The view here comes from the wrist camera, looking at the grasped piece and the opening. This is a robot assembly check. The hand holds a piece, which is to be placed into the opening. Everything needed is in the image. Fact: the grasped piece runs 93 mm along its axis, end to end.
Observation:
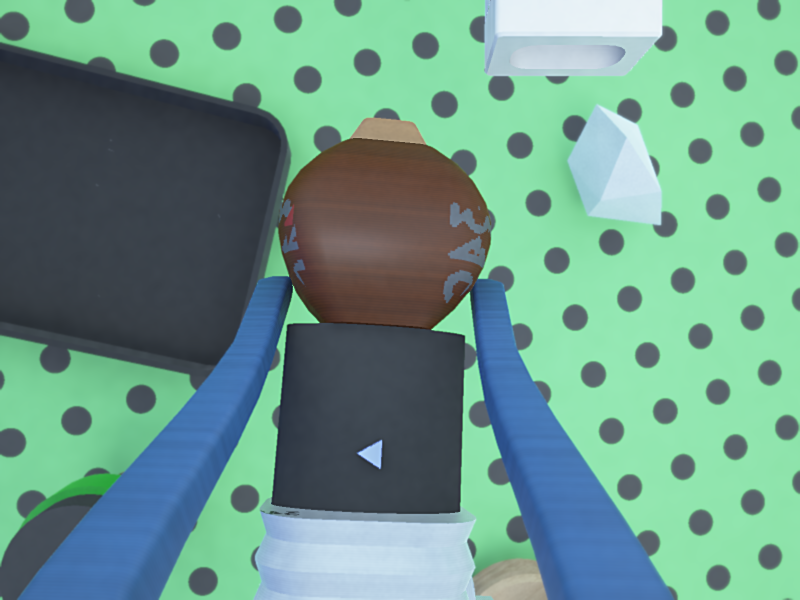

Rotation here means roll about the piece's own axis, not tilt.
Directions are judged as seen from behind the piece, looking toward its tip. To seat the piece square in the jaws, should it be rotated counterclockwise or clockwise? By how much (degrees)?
Counterclockwise, 7°
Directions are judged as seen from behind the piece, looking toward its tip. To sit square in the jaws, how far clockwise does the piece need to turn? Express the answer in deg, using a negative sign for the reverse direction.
-7
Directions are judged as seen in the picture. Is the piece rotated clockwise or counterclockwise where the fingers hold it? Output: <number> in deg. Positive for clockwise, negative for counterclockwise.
7
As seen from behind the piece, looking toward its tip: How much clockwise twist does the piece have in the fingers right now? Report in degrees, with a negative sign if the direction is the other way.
7
